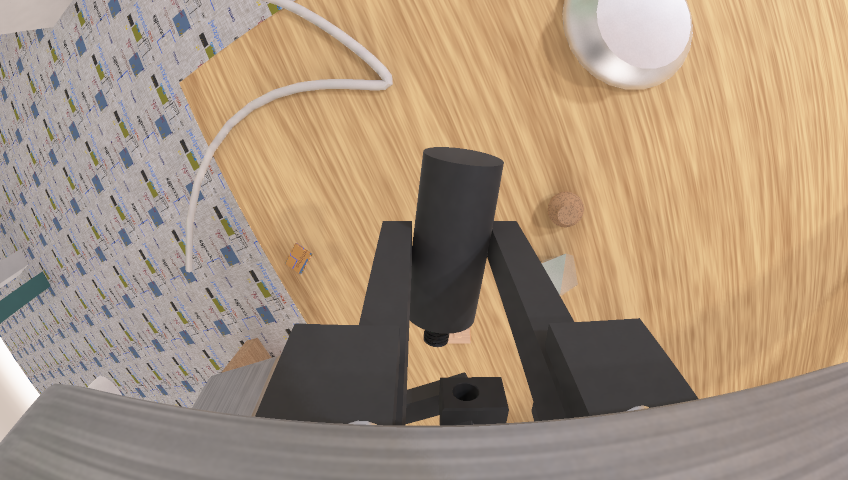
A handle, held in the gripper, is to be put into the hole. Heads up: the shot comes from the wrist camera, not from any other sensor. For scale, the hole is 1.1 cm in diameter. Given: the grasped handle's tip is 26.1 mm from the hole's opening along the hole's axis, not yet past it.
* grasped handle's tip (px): [435, 340]
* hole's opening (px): [465, 391]
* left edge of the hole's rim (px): [452, 390]
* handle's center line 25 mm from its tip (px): [444, 283]
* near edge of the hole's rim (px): [465, 400]
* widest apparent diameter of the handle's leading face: 25 px
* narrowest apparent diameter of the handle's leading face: 15 px
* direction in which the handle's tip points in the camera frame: [-0.11, 0.91, 0.39]
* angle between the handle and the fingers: 89.5°
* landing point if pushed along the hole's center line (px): [432, 389]
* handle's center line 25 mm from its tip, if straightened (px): [438, 283]

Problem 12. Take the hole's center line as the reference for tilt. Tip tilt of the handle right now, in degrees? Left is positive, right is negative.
+4.9°

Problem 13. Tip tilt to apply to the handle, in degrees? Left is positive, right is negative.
-4.9°
